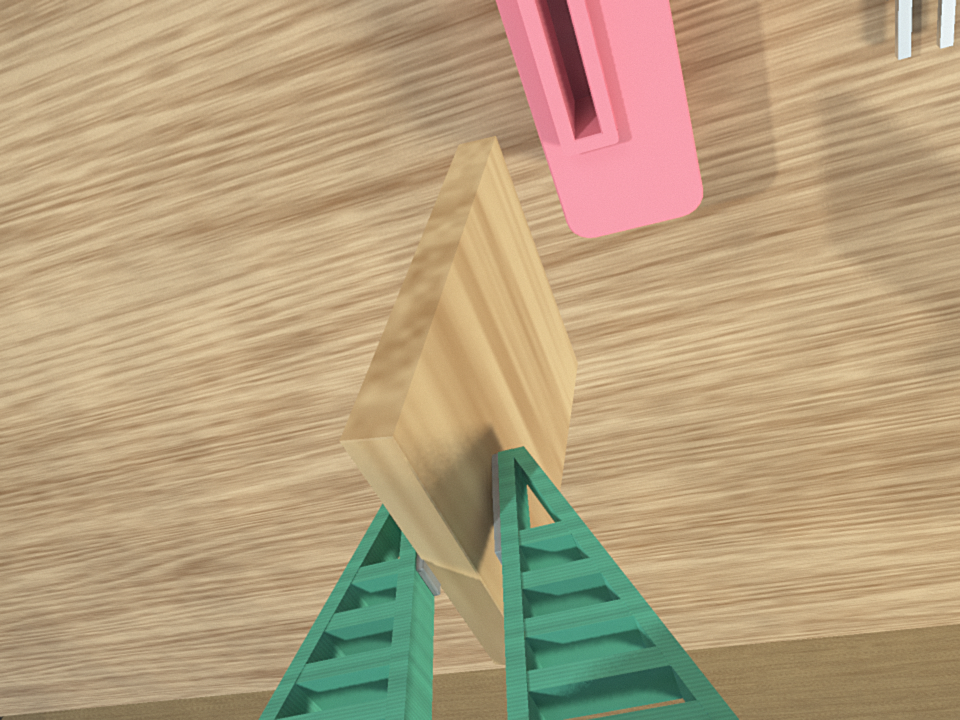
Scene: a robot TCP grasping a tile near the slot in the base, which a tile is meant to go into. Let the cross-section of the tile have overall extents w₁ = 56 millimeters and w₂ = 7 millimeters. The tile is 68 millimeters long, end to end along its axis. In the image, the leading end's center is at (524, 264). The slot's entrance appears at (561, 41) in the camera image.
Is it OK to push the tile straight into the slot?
No. Tilt the tile's rear end 6° right and 3° towards the camera, pivoting on its leading end. Shift the tile 6.0 mm right and 12.6 mm towards the camera. Then guide it straight in.
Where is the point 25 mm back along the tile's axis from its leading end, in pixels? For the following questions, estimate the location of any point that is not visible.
(504, 352)
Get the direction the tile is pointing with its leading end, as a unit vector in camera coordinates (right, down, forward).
[0.18, -0.70, 0.69]
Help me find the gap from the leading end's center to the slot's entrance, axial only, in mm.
84.3
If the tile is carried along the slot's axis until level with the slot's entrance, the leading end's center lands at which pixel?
(537, 87)
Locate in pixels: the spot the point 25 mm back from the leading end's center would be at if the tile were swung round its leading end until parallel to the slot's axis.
(518, 348)
